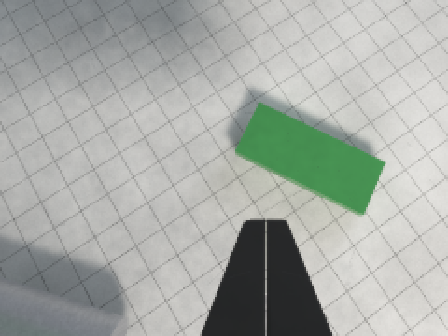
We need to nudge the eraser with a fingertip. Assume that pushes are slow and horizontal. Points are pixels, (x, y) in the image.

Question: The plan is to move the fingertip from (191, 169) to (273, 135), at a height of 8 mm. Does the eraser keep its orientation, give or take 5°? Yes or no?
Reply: No
